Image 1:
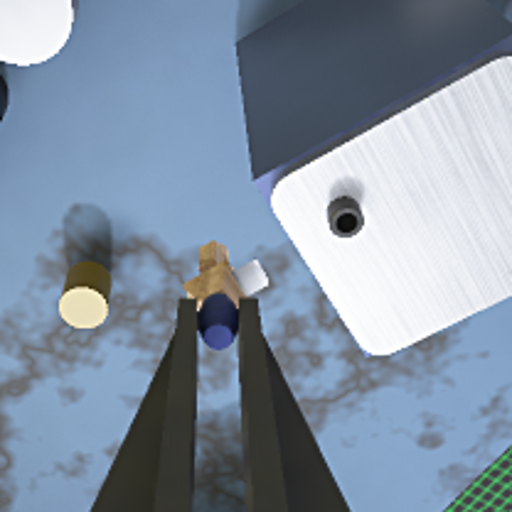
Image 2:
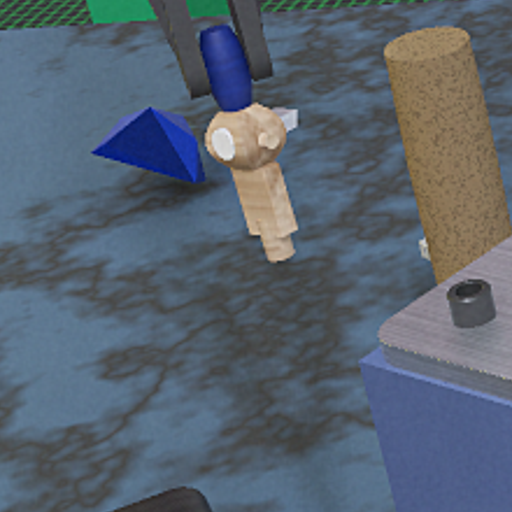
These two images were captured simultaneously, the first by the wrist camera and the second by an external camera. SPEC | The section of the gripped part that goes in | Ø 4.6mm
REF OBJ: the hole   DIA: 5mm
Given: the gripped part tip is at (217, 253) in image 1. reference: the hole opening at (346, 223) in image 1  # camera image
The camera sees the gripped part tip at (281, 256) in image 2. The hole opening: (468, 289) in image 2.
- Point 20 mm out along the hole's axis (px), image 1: (360, 265)
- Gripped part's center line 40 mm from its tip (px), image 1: (218, 334)
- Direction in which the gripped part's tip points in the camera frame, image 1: [0.00, -0.41, 0.91]
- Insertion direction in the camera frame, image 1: [-0.02, -0.53, 0.85]
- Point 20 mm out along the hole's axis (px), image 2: (445, 189)
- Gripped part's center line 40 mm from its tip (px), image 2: (216, 34)
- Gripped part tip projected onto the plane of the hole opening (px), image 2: (302, 337)
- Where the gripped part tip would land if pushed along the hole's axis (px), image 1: (216, 219)
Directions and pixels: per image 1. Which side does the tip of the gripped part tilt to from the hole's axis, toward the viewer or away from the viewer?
Away
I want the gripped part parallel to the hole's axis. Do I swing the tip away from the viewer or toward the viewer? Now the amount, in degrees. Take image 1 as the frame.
Toward, 8°
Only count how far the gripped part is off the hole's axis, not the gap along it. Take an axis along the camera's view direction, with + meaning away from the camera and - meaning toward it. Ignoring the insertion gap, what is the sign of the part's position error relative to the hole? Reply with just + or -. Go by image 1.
-
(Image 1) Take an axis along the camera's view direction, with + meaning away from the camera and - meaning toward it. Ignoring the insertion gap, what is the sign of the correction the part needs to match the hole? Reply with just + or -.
+
